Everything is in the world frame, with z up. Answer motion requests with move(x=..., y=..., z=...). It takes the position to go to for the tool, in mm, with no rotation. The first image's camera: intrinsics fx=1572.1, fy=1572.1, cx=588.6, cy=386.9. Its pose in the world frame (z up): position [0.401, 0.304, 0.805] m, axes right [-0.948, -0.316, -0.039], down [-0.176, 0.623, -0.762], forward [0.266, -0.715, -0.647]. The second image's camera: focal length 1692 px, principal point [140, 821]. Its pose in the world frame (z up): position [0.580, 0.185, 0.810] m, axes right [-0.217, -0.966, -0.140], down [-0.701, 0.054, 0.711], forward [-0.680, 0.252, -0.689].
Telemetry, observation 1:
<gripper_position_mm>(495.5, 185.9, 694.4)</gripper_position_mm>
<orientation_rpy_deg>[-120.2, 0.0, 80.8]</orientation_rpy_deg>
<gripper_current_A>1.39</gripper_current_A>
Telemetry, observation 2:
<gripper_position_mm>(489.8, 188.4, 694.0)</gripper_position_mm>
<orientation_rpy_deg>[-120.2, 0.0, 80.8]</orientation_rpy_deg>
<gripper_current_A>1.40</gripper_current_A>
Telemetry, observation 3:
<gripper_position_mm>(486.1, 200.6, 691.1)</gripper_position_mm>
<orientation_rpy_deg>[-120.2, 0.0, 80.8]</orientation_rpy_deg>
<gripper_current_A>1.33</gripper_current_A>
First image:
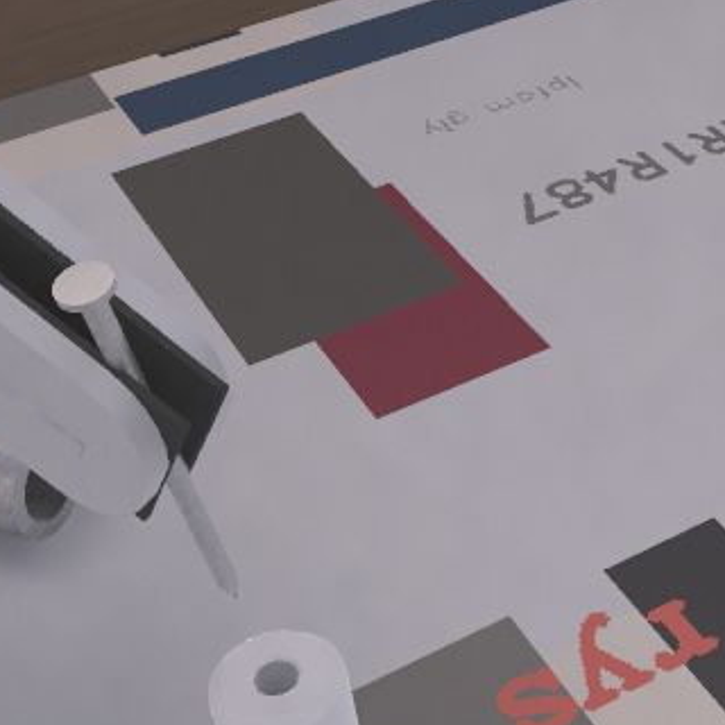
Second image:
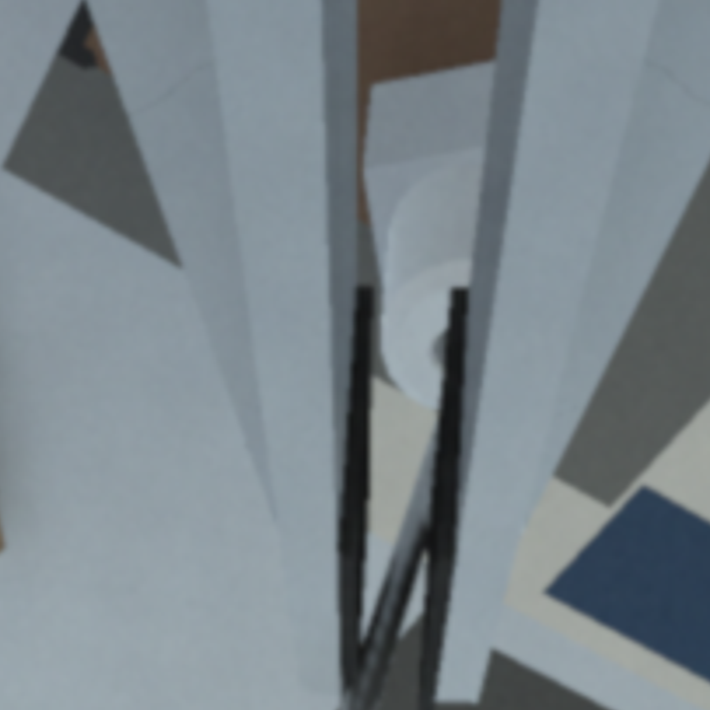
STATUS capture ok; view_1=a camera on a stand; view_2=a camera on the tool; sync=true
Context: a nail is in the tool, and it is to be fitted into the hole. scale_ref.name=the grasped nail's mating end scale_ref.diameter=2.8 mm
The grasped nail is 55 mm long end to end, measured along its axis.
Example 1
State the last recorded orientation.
[-120.2, 0.0, 80.8]
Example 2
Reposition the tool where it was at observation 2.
move(x=489.8, y=188.4, z=694.0)
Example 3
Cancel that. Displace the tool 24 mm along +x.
move(x=510.1, y=200.6, z=691.1)
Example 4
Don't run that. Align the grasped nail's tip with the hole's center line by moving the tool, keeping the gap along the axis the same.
move(x=483.3, y=200.6, z=691.1)
